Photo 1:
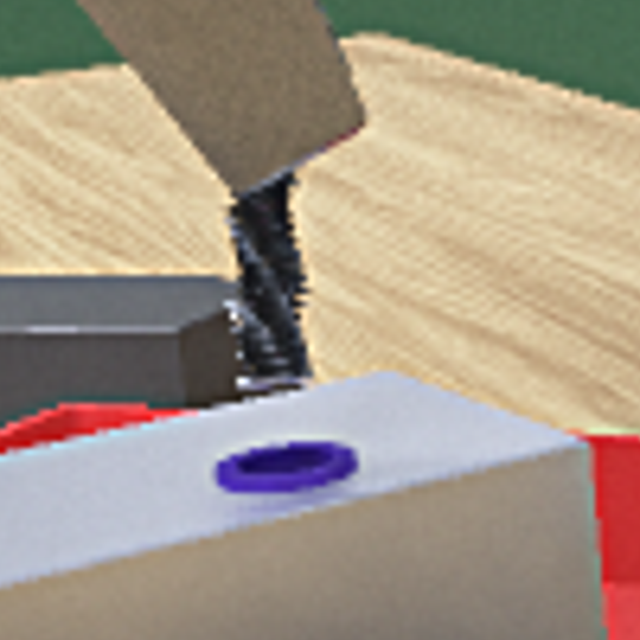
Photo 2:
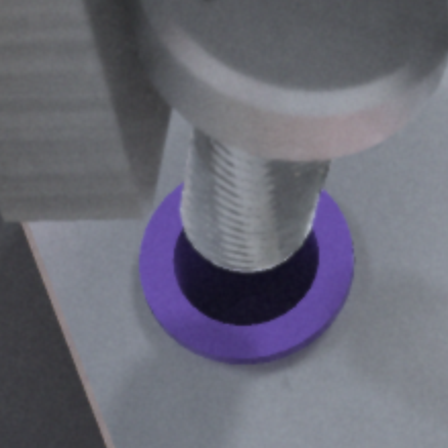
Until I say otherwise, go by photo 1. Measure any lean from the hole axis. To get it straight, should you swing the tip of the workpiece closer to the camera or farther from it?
farther
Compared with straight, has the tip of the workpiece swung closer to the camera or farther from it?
closer
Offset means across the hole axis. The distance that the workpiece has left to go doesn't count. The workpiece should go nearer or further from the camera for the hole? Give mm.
Nearer, 0.7 mm.
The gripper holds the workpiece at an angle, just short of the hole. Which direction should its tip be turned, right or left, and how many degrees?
Right, 1.7 degrees
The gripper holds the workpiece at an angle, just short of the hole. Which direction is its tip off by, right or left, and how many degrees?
Left, 1.7 degrees
